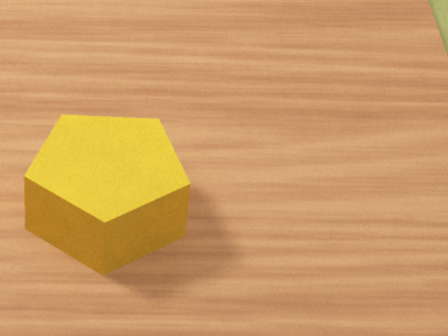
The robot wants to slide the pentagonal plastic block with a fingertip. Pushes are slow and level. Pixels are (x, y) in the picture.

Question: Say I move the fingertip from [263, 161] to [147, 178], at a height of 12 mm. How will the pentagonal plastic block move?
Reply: It slides along with almost no turn.
